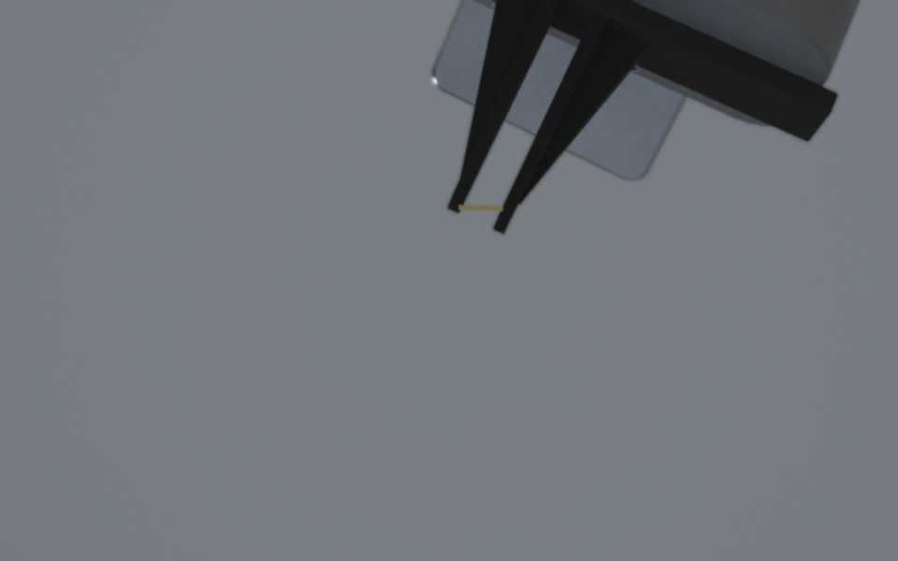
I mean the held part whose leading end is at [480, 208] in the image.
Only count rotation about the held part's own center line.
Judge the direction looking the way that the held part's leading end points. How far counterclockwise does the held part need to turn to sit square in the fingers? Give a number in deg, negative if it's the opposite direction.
22
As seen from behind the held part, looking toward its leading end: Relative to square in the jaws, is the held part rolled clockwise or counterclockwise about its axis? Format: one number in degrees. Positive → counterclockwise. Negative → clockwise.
-22
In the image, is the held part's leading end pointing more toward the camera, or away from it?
Toward
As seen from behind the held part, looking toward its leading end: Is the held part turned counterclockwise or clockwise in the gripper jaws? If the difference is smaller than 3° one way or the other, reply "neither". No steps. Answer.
Clockwise
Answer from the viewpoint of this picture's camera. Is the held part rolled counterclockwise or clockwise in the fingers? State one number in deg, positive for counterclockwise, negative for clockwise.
22
